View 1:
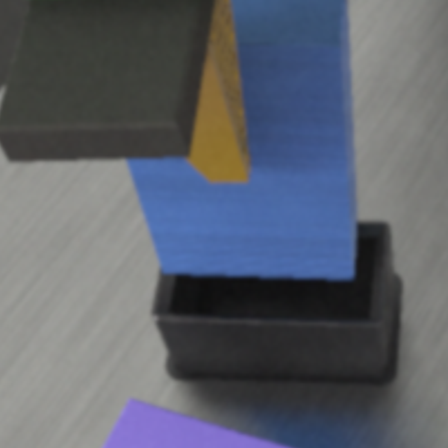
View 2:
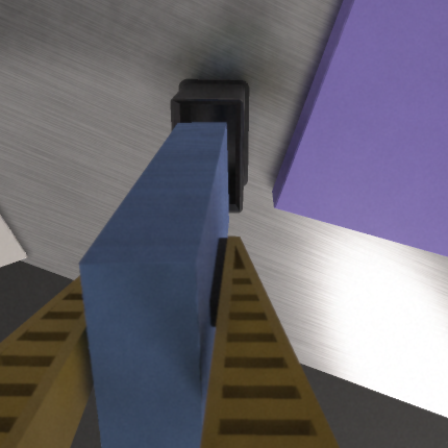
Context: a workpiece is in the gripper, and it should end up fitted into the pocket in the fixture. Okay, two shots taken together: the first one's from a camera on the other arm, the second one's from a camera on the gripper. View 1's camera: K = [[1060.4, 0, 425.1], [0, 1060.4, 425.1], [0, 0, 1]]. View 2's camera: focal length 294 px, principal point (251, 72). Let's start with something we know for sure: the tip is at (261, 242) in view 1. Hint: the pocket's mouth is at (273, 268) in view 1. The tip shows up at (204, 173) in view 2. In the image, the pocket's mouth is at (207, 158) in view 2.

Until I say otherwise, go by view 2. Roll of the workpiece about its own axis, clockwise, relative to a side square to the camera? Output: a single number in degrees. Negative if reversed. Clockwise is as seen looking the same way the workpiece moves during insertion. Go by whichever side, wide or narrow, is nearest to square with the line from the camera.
-17
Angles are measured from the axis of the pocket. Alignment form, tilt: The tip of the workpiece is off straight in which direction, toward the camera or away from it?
The tip is off straight by 3° away from the camera.
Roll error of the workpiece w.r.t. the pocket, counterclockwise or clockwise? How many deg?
Counterclockwise, 1°
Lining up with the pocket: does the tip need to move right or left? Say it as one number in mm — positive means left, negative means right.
0.3
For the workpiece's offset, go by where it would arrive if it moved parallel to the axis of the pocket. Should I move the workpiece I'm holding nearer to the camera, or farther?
I should move it nearer.
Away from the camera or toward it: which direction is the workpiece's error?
Away from the camera.
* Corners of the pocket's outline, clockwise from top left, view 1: (181, 226), (376, 231), (369, 313), (166, 307)
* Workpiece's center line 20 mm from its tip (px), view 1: (251, 181)
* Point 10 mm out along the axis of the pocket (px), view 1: (266, 240)
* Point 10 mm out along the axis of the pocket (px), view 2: (203, 171)
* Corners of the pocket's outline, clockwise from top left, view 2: (178, 105), (235, 106), (235, 207), (182, 206)
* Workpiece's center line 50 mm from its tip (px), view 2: (169, 292)
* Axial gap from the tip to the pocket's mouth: 9.4 mm
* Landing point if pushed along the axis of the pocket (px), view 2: (207, 160)
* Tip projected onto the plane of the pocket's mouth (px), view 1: (268, 268)
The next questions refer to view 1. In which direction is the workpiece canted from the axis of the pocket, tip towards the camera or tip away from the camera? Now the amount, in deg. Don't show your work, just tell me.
Away, 1°
